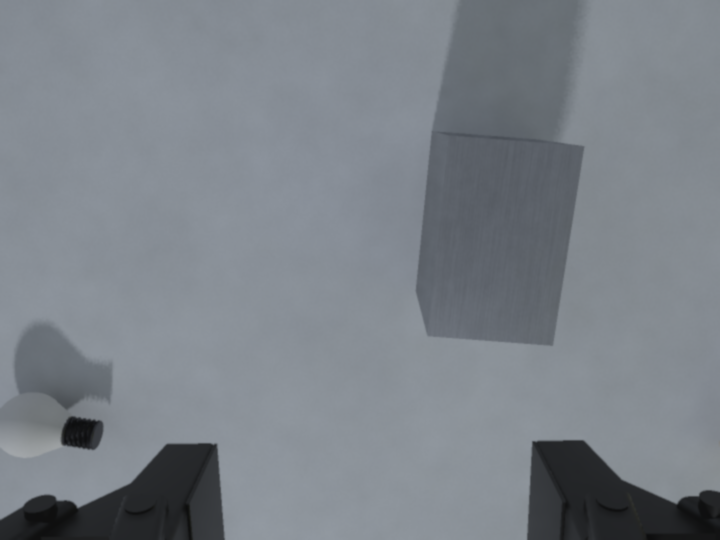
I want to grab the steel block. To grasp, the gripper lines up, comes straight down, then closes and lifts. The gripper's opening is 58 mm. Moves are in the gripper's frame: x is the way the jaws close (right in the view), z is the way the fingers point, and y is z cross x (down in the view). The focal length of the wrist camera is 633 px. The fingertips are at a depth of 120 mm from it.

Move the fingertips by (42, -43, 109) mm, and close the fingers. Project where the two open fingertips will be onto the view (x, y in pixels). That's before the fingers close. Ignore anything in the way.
(408, 196) and (579, 193)

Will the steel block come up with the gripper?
Yes
